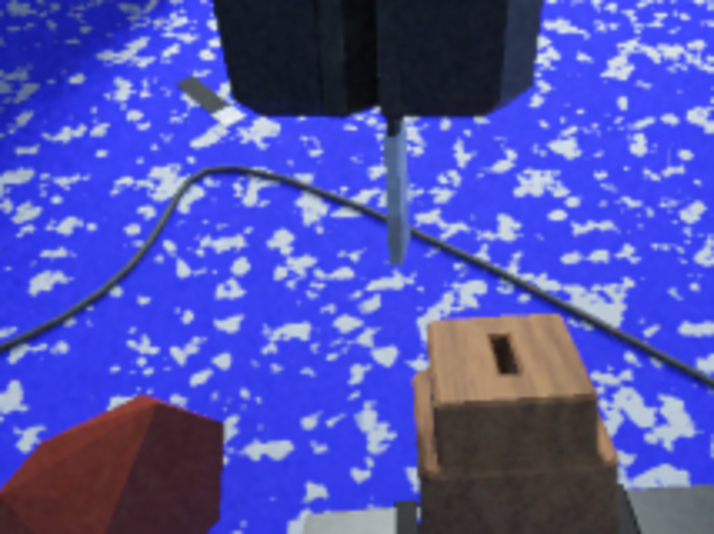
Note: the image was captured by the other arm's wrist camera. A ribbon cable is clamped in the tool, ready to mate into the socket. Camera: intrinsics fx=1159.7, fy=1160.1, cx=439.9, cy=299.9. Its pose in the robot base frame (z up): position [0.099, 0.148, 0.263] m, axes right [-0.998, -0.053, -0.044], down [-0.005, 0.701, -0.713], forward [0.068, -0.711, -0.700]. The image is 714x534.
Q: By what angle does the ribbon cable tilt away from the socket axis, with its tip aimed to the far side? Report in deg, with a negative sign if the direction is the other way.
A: -1
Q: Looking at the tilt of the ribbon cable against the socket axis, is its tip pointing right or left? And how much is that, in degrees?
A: 1° left
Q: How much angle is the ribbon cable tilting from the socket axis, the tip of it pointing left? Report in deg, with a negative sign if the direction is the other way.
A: 1
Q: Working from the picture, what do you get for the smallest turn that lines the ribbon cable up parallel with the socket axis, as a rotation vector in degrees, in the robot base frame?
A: [-1, 1, 1]
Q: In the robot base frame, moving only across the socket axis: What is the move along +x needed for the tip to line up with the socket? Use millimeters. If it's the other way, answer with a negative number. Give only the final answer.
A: -8
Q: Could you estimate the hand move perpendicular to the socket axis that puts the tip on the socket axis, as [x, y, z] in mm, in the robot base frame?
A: [-8.3, 1.8, 1.2]
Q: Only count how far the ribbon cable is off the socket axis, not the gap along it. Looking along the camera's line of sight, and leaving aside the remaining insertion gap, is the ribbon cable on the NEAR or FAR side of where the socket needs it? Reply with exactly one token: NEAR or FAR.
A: FAR
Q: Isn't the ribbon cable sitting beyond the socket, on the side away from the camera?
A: Yes
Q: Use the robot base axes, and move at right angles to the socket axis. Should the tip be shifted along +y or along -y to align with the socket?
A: +y
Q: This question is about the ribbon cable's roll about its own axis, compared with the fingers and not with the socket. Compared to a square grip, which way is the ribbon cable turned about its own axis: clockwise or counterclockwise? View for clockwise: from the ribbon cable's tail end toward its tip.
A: Counterclockwise
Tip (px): (399, 251)
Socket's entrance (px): (504, 353)
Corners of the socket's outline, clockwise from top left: (489, 335), (508, 334), (520, 373), (500, 374)
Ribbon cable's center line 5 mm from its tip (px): (397, 191)
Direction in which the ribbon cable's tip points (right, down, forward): [0.03, 0.96, 0.28]
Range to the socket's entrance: 9.5 cm
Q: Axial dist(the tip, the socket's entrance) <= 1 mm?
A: No
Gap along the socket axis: 8 mm
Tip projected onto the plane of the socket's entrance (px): (405, 346)
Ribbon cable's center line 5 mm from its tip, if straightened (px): (396, 191)
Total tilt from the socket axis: 2°
